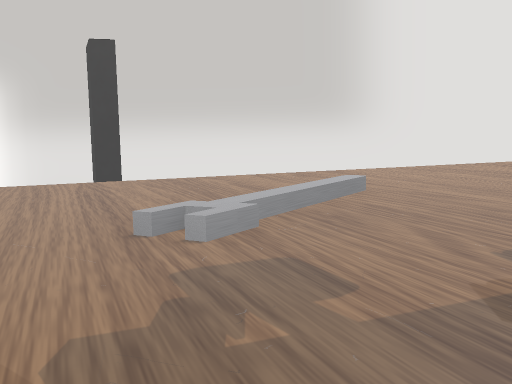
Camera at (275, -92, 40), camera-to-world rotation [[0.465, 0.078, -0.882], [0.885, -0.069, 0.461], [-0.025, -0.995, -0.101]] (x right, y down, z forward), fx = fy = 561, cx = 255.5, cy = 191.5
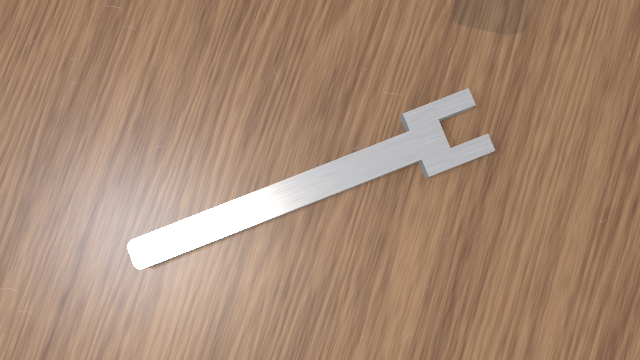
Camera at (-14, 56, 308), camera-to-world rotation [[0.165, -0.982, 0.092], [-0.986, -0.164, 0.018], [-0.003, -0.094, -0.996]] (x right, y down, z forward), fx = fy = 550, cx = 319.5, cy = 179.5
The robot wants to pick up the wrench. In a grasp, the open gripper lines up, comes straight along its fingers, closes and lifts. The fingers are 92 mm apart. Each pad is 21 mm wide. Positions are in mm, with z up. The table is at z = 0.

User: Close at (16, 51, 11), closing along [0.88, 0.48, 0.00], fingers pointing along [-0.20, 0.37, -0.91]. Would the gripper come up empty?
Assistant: No.
